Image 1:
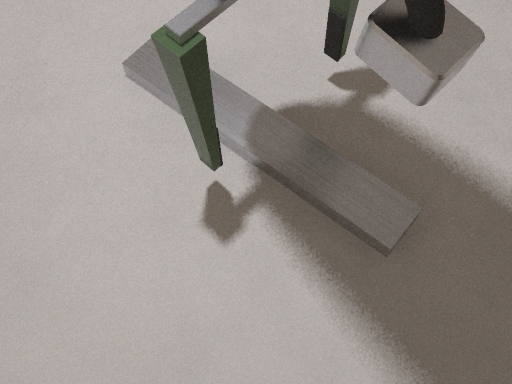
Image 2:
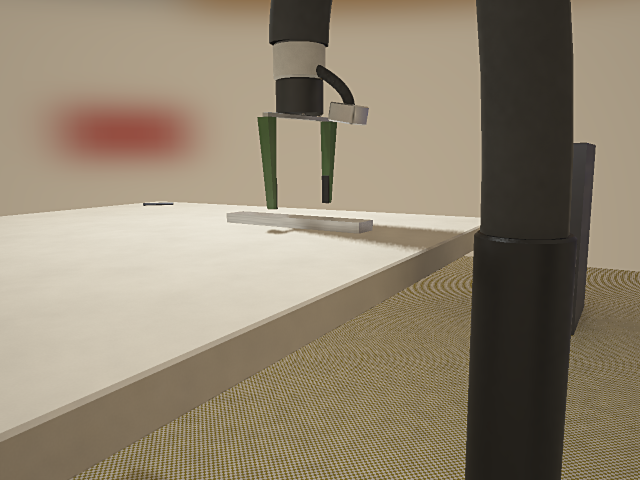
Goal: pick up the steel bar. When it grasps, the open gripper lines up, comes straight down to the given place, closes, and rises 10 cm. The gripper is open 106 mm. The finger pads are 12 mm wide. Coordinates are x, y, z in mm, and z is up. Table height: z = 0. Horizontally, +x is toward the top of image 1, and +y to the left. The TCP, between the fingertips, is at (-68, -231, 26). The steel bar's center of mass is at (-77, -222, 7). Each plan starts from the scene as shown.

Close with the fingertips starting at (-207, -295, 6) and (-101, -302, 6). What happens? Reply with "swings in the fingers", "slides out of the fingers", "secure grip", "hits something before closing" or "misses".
slides out of the fingers

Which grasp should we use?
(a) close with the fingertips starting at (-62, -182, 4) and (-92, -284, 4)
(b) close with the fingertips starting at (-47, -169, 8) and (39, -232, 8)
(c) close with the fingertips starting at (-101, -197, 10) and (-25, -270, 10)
(c)

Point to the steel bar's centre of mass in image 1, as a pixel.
(261, 135)

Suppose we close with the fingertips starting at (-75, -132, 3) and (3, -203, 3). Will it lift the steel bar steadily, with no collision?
No
